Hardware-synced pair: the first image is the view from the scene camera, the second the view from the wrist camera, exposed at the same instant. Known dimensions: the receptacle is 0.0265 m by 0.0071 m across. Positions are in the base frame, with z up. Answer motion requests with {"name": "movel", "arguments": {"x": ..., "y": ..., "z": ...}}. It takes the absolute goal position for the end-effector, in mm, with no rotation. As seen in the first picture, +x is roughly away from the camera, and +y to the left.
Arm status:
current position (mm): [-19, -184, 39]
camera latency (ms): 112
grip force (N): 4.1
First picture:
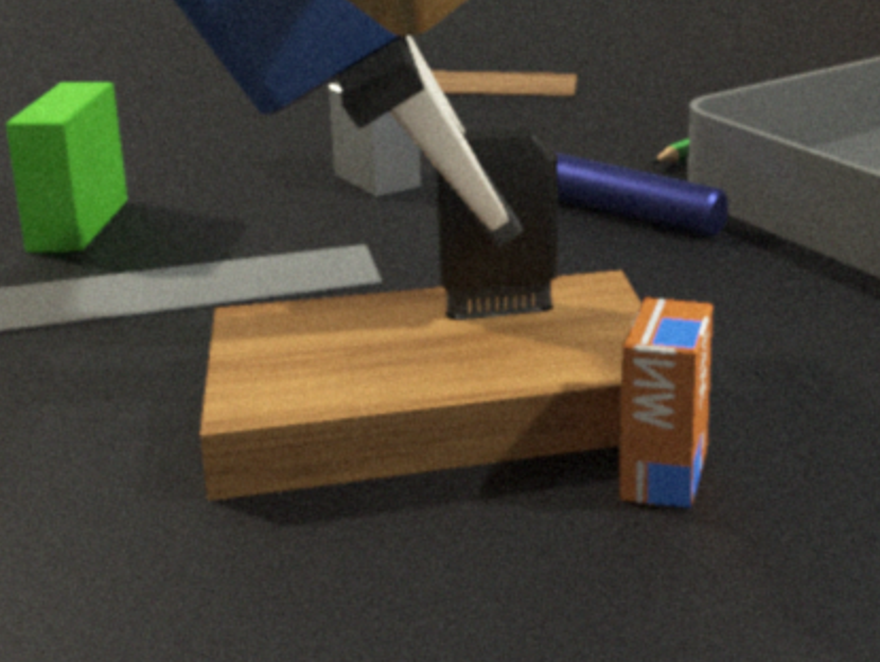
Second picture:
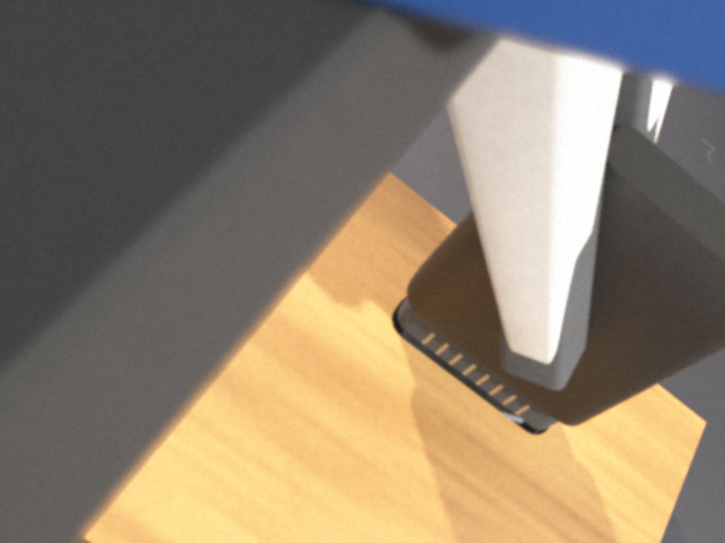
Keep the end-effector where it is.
{"name": "movel", "arguments": {"x": -19, "y": -184, "z": 39}}

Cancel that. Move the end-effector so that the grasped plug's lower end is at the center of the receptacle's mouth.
{"name": "movel", "arguments": {"x": -19, "y": -184, "z": 38}}

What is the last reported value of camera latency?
112 ms
